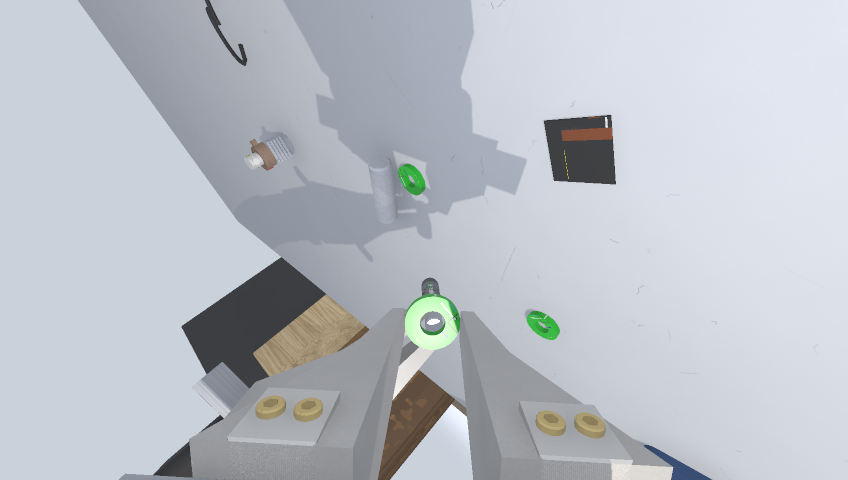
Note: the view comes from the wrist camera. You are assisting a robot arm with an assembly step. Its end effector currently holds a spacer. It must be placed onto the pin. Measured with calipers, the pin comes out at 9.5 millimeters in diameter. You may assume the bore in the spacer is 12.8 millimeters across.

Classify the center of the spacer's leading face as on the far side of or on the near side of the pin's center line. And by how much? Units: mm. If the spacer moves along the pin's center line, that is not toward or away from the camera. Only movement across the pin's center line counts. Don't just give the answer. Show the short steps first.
Leading end at [432, 319], pin at [434, 326]
Gap along the axis ≈ 3.2 mm
Pushed straight on, it lands at [432, 317]
Its miss has a component of 8.9 px to the near side
Scale that way ≈ 1.84 px/mm
Offset = 8.9 / 1.84 = 4.8 mm
=> Near side, 4.8 mm
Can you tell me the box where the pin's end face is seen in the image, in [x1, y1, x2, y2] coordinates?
[426, 318, 442, 333]
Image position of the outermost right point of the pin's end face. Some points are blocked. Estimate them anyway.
[442, 325]
